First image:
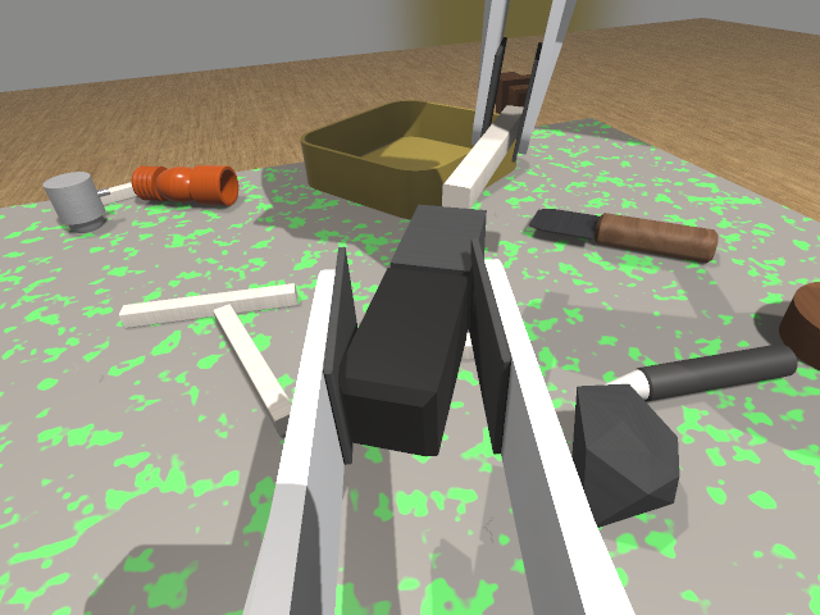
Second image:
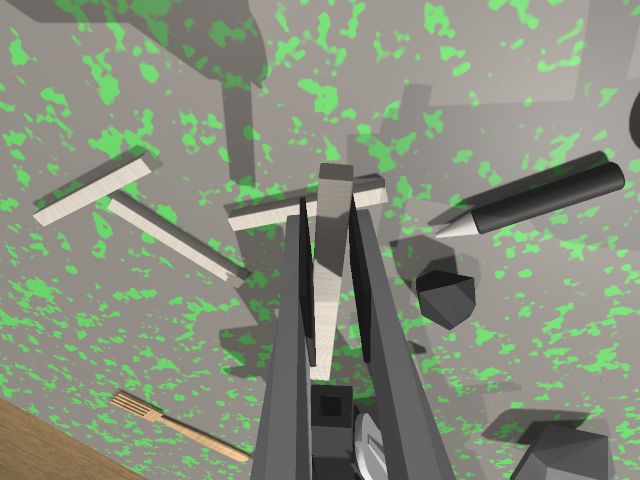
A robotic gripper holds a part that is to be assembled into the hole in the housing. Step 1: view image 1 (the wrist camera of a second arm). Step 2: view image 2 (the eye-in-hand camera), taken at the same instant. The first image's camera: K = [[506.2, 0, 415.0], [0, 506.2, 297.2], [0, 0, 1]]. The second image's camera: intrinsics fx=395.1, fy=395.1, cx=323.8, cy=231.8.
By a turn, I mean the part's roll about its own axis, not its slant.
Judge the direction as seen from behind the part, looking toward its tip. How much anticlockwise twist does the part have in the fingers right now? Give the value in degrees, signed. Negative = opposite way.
-5
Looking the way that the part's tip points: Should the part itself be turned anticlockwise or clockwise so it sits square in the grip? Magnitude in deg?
anticlockwise, 5°
